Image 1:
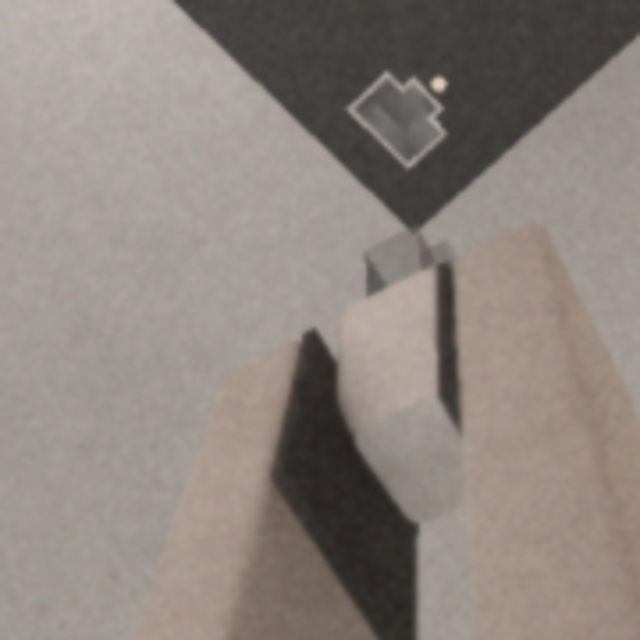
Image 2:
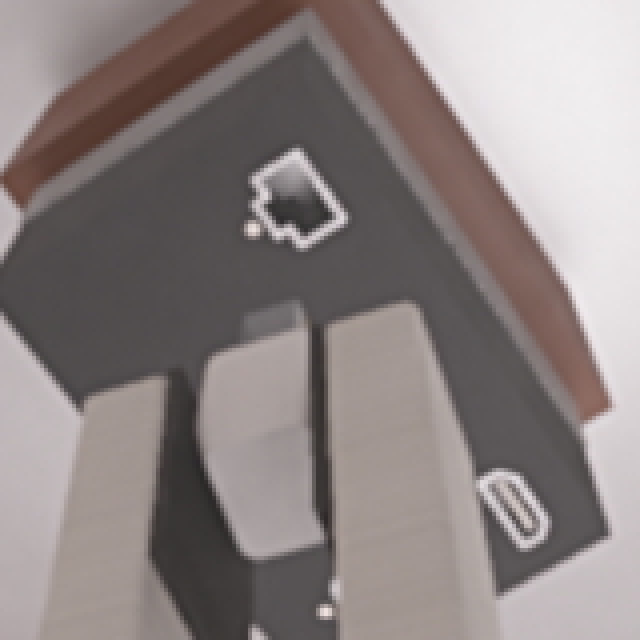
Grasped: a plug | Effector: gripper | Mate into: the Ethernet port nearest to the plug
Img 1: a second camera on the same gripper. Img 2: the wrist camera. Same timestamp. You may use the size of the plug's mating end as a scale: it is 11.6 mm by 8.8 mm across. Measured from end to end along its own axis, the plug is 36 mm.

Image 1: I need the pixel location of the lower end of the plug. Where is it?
(414, 276)
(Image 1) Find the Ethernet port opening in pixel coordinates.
(397, 121)
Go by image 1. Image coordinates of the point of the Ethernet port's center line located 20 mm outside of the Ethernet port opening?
(402, 168)
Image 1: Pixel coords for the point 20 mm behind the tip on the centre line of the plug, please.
(423, 368)
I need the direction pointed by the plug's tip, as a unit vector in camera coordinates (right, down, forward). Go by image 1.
[-0.06, -0.55, 0.83]
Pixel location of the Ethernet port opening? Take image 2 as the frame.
(299, 199)
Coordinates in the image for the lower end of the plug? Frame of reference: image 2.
(287, 350)
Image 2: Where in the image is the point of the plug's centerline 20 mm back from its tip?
(281, 423)
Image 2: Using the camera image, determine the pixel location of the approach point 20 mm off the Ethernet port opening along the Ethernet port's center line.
(295, 245)
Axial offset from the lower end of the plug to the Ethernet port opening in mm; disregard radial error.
54.7 mm
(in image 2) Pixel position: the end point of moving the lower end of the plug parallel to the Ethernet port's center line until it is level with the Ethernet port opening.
(299, 199)
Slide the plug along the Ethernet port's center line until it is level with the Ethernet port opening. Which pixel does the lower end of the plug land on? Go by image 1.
(397, 121)
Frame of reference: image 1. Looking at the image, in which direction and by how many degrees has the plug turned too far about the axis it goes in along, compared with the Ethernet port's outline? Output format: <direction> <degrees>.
clockwise 15
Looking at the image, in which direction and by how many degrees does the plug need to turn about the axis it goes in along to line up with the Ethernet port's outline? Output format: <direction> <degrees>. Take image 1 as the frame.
counterclockwise 15
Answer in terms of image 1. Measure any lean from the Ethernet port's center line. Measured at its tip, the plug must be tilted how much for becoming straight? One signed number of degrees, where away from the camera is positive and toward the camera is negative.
+2°
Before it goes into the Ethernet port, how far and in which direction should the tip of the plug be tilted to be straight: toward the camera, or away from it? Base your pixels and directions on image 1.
2° away from the camera
